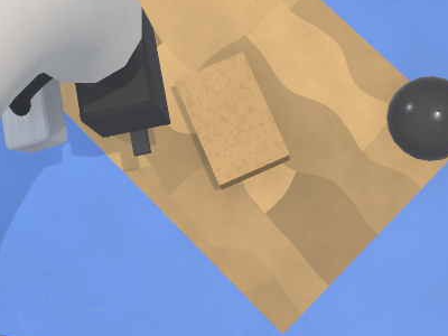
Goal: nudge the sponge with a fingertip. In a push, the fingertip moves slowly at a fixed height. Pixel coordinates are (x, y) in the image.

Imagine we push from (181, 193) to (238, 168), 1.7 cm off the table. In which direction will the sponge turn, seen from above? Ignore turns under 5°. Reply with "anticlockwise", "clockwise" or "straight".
anticlockwise

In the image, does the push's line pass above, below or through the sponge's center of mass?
Below it

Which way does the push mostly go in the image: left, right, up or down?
right
